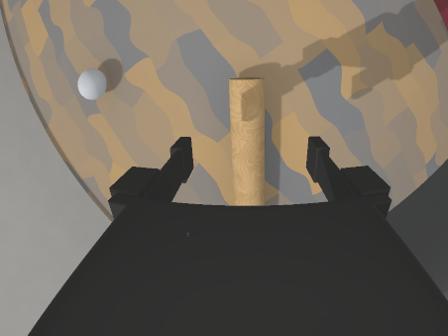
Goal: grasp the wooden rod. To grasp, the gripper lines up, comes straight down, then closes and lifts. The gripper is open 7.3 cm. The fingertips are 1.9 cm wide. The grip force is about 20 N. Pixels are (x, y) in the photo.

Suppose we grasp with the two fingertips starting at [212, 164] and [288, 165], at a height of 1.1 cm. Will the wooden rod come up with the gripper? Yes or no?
Yes
